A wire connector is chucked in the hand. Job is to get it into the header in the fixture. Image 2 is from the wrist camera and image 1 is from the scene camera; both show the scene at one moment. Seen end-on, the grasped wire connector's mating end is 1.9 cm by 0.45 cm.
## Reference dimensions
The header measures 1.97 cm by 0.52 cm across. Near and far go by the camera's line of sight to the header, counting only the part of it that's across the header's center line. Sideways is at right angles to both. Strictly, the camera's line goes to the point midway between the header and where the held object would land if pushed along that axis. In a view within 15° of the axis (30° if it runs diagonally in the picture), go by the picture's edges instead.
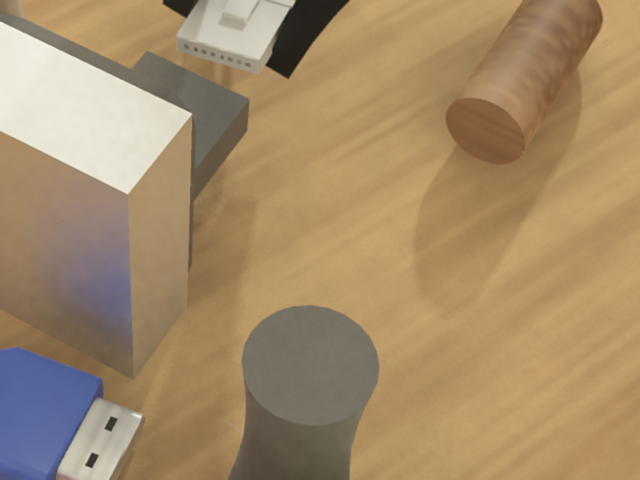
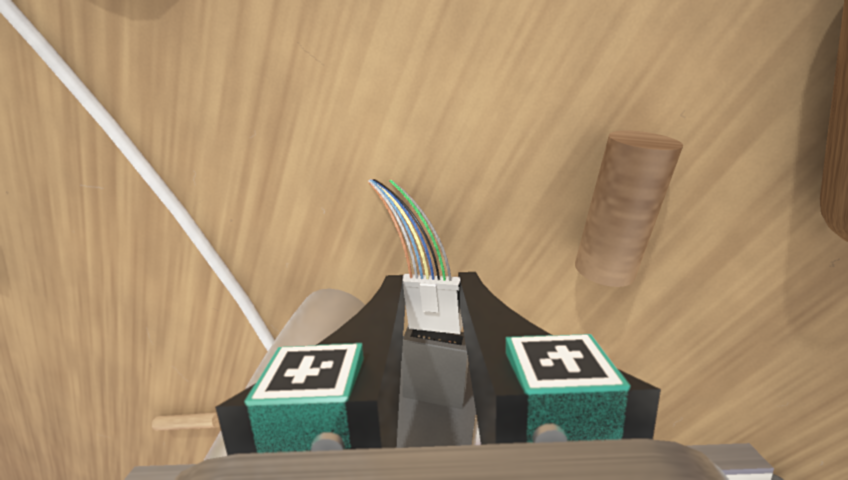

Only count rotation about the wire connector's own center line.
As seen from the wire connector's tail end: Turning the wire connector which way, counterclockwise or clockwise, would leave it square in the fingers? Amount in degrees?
18° counterclockwise
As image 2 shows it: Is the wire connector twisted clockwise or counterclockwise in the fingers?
clockwise
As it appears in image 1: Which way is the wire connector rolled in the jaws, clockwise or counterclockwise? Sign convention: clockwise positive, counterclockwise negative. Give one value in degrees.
-18
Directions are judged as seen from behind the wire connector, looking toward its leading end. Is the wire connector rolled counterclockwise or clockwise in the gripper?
clockwise
